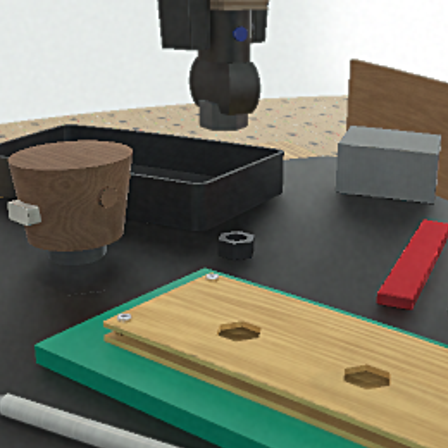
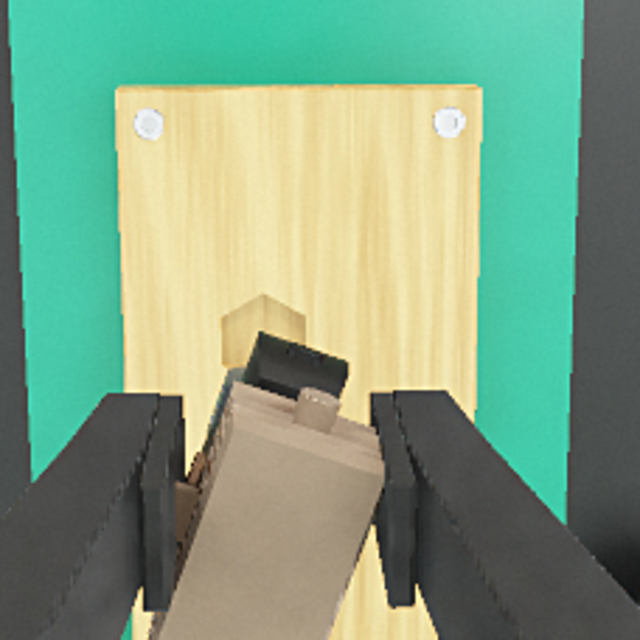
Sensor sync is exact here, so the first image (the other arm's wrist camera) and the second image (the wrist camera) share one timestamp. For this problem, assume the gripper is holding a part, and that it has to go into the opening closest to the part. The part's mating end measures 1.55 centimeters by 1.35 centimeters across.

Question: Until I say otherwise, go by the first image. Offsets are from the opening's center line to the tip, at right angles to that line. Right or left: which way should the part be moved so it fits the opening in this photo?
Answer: right

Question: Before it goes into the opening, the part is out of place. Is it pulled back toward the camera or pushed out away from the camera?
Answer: Pushed out

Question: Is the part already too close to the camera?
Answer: No

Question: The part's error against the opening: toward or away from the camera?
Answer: Away
